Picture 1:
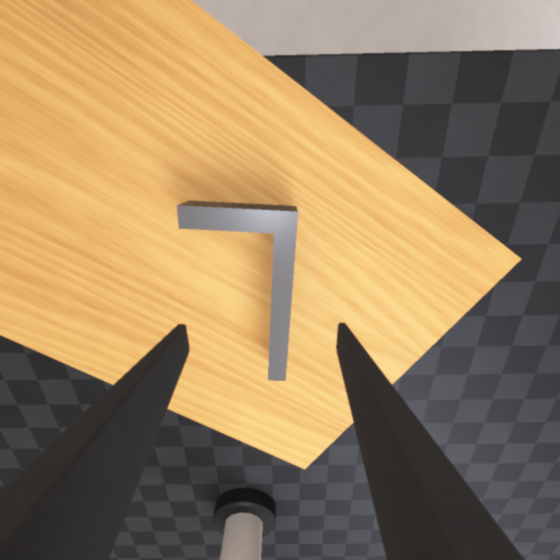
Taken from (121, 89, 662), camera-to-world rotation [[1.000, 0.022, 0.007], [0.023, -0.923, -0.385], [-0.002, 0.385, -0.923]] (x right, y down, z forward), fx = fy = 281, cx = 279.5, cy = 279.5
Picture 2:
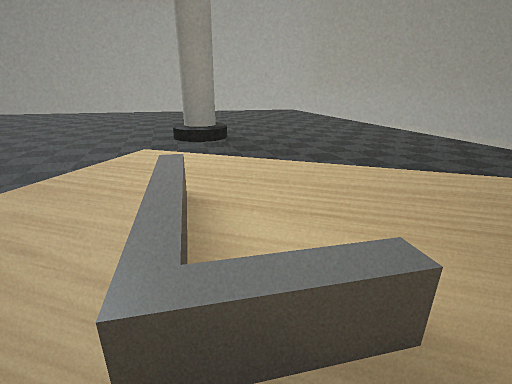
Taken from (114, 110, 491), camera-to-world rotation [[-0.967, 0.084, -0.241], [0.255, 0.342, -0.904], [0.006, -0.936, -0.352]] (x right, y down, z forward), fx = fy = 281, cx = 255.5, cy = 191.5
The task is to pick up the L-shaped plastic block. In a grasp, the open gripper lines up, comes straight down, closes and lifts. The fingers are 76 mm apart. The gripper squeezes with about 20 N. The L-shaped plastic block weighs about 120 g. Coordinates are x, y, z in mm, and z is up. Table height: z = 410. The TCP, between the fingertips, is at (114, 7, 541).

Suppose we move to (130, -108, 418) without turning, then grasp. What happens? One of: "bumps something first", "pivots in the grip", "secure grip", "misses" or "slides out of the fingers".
secure grip
